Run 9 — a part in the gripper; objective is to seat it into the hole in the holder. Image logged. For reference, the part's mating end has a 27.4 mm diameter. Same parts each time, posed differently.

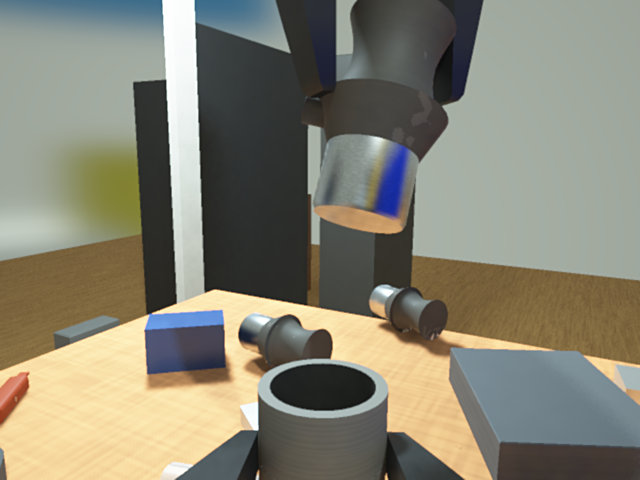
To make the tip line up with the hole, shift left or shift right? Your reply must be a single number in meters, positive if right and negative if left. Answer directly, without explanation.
-0.0090

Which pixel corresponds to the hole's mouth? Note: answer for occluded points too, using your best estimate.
(322, 384)

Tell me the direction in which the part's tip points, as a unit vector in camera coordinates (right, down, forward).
[-0.23, 0.96, -0.16]

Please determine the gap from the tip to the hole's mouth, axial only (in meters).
0.0447 m

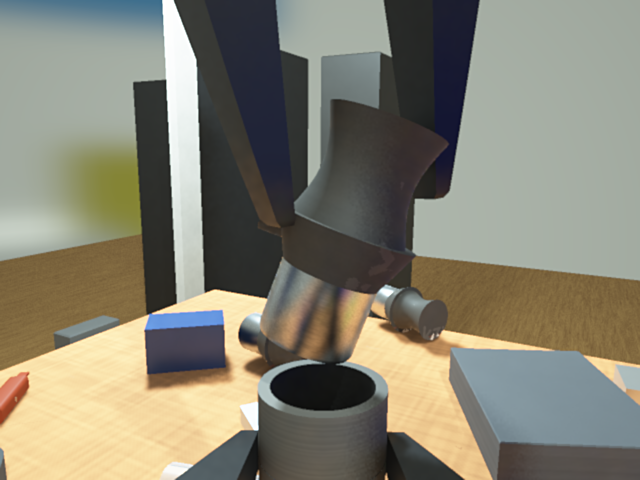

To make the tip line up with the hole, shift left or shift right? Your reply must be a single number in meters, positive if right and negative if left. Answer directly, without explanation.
+0.0052

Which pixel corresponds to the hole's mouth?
(322, 384)

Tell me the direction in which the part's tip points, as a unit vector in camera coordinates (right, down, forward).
[-0.35, 0.93, 0.12]

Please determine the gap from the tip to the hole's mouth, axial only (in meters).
0.0122 m

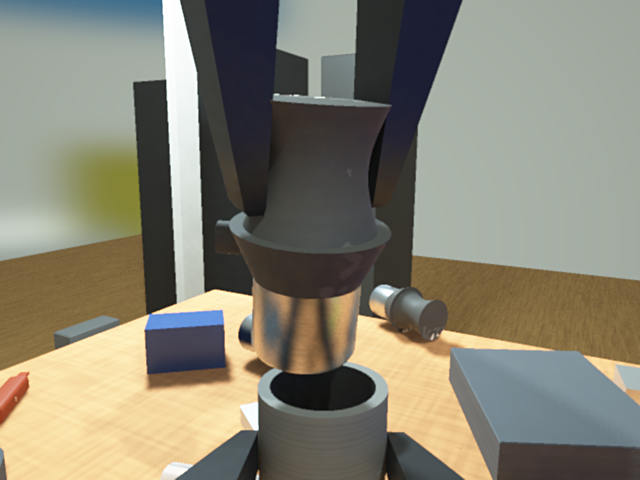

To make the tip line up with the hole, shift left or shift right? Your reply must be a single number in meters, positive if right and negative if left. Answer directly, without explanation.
+0.0053

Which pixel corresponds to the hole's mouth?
(322, 384)

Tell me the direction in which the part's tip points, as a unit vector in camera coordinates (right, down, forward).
[-0.06, 0.95, 0.32]

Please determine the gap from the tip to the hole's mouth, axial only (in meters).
0.0129 m

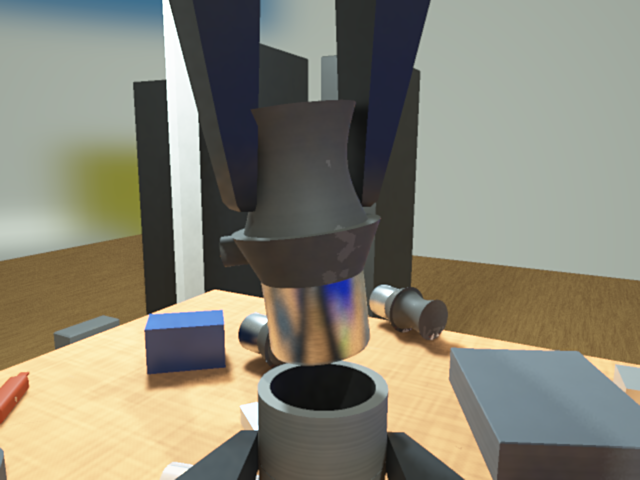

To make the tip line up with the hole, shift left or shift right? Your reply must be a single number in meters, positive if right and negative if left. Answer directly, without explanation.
+0.0005

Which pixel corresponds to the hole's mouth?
(322, 384)

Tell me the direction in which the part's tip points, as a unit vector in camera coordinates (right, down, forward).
[0.12, 0.98, 0.17]

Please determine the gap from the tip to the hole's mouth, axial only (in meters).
0.0115 m

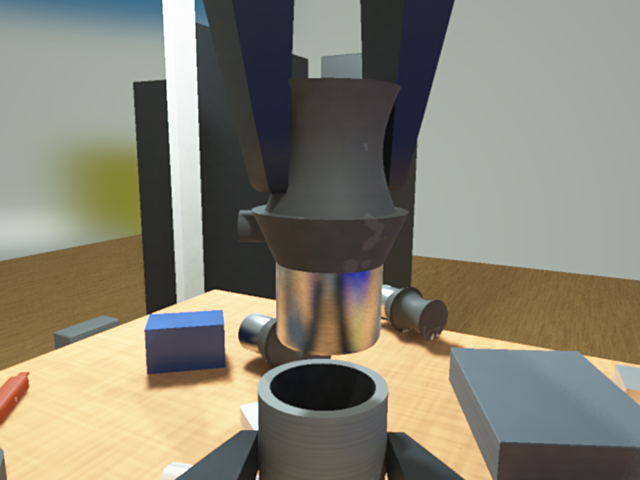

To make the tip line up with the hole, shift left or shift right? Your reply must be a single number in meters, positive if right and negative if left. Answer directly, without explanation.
-0.0013

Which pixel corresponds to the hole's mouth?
(322, 384)

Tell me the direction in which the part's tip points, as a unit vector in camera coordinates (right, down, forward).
[-0.01, 0.99, 0.17]

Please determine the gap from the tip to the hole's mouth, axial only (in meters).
0.0159 m

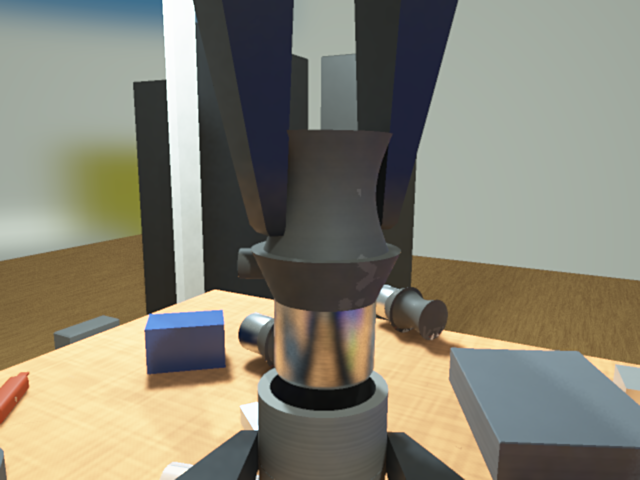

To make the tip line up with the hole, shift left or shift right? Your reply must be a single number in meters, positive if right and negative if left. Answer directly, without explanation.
-0.0004

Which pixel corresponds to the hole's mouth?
(322, 384)

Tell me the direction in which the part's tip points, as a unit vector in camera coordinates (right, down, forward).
[-0.01, 0.99, 0.16]

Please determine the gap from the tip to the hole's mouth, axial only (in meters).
0.0052 m

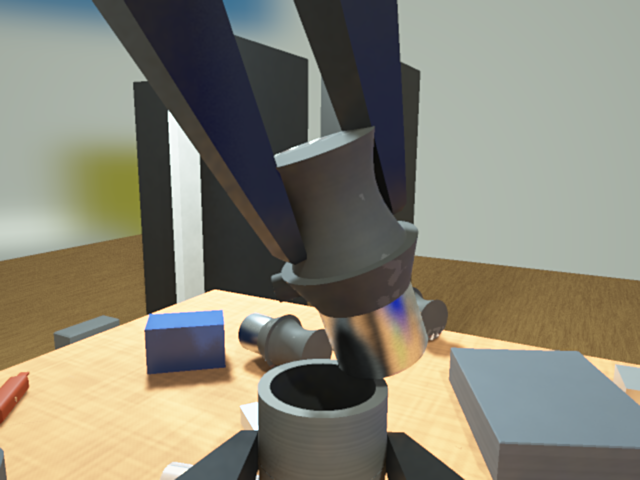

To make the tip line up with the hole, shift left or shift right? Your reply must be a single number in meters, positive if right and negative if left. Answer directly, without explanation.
-0.0170

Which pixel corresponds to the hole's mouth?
(322, 384)

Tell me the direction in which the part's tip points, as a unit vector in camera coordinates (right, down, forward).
[0.32, 0.90, 0.29]

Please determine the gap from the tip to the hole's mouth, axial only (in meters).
0.0061 m

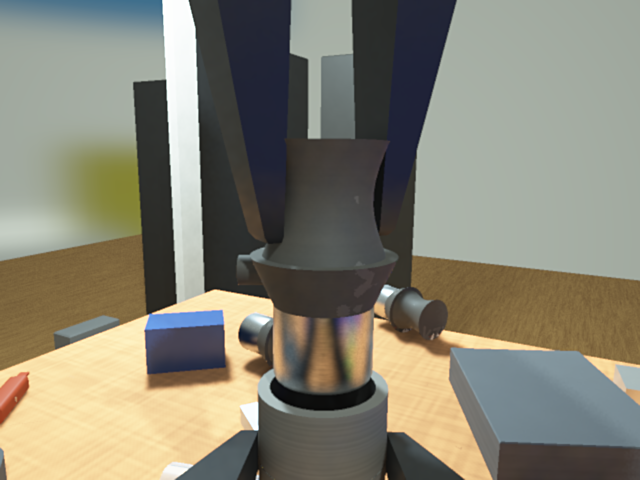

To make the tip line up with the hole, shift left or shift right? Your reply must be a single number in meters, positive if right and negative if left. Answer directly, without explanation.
0.0000

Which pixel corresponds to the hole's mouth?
(322, 384)

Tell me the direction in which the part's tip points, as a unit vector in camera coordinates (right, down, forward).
[-0.01, 0.99, 0.16]

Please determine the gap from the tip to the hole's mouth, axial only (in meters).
0.0034 m
